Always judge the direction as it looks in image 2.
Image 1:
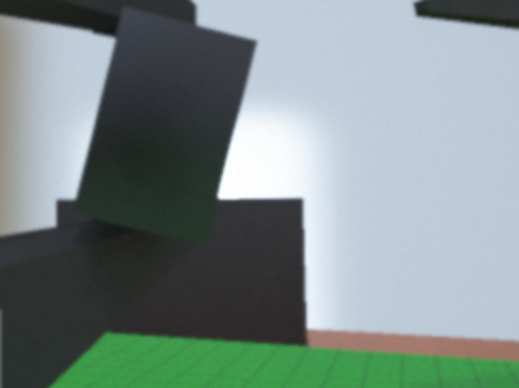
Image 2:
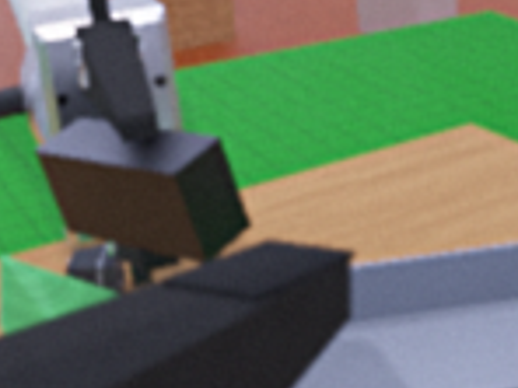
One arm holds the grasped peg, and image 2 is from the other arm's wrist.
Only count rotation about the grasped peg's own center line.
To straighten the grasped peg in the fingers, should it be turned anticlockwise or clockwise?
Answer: Clockwise
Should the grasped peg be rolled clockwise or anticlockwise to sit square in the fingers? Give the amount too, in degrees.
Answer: Clockwise, 14°
